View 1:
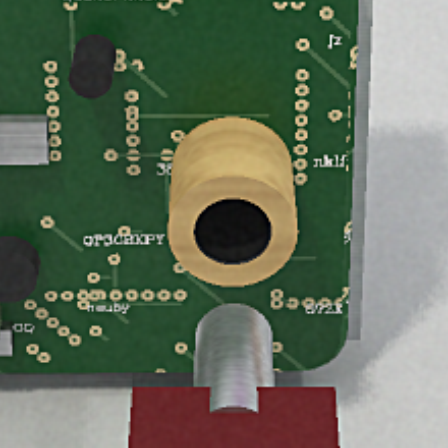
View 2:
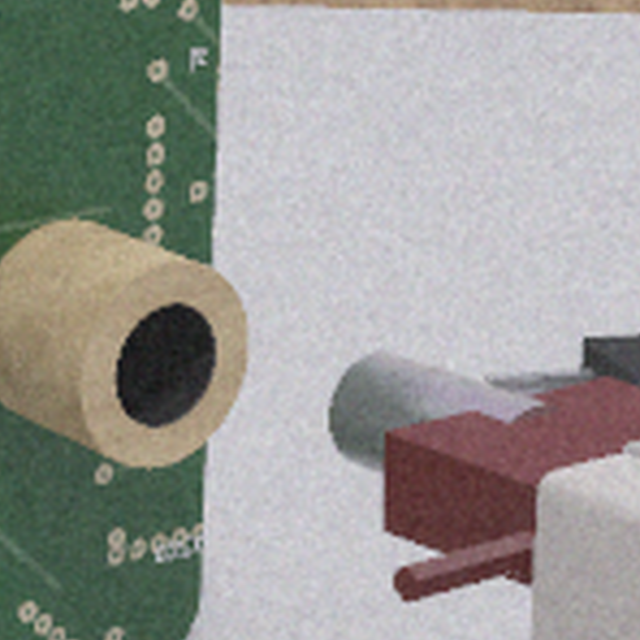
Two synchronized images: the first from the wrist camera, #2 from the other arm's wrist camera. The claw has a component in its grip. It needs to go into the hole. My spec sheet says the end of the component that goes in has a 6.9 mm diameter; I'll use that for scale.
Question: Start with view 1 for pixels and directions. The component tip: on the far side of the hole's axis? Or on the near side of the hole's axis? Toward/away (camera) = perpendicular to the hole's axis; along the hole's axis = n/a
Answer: Near side

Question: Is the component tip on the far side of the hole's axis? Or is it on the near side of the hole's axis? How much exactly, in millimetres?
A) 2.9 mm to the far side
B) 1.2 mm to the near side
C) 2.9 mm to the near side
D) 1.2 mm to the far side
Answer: C

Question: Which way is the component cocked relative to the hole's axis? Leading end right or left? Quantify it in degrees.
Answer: 1 degree right

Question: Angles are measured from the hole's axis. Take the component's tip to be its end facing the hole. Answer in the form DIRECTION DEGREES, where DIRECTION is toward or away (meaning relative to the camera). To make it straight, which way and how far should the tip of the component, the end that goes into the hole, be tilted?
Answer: toward 2

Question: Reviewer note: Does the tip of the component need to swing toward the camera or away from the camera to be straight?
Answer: The tip needs to swing 2° toward the camera.

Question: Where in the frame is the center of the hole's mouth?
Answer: [232, 232]

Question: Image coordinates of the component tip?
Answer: [233, 334]

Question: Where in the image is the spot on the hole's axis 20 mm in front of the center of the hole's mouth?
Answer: [235, 364]

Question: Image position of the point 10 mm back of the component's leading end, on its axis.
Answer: [233, 410]

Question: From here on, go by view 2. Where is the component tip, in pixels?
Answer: [371, 407]

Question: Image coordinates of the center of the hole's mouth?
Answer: [166, 365]

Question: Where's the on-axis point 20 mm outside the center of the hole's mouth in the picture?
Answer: [375, 455]

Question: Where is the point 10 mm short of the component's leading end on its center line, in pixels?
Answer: [488, 449]

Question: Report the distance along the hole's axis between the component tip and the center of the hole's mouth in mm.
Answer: 19.5 mm

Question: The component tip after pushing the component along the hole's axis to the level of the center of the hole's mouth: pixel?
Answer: [166, 323]

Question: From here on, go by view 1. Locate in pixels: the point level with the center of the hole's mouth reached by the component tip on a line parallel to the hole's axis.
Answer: [231, 208]

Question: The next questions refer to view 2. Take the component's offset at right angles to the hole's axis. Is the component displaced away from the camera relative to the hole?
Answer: No
